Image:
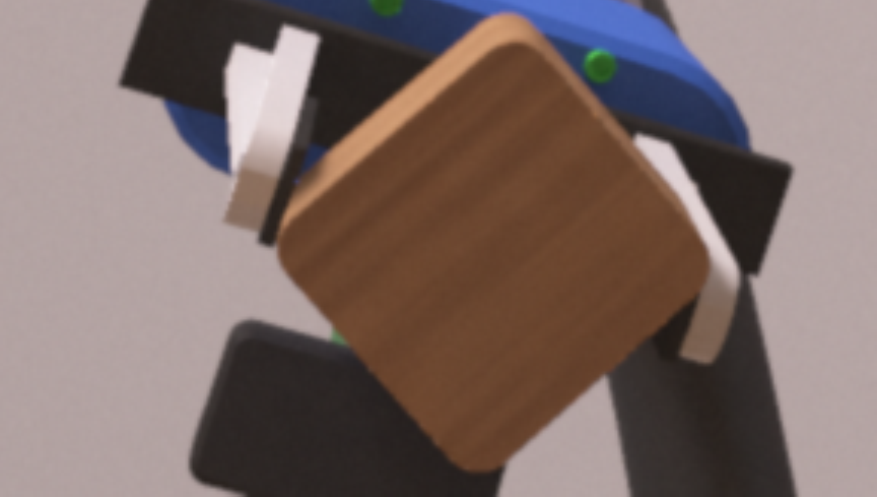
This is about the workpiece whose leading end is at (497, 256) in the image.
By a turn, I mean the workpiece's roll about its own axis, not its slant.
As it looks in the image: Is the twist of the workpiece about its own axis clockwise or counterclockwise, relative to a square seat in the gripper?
Clockwise
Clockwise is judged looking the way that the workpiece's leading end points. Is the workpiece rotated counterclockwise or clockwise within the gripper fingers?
Counterclockwise
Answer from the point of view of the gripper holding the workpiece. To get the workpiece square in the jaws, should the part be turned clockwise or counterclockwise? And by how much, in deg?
31.3 degrees clockwise
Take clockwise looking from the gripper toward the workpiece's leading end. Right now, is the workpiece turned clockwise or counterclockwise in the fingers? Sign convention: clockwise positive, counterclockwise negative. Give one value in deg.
-31.3
